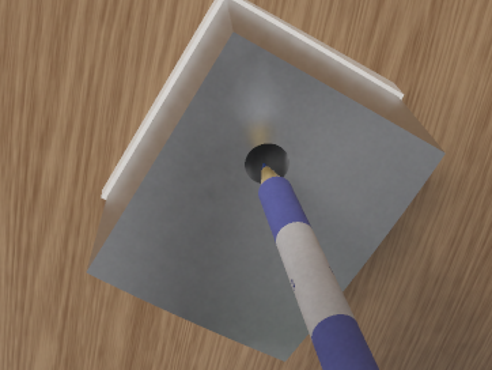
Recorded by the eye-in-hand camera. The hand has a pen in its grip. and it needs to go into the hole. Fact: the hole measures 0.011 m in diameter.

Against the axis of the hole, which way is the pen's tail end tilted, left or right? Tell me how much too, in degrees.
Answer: right, 5.0 degrees
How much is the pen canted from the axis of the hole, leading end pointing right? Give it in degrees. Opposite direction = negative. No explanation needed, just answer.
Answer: -5.0
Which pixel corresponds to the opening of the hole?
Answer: x=267, y=164
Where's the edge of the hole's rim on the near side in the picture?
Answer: x=262, y=144
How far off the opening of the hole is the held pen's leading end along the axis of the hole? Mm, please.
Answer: 2.6 mm
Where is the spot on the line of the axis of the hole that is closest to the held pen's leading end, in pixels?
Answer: x=268, y=168
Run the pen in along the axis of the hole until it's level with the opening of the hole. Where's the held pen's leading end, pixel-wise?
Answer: x=262, y=160
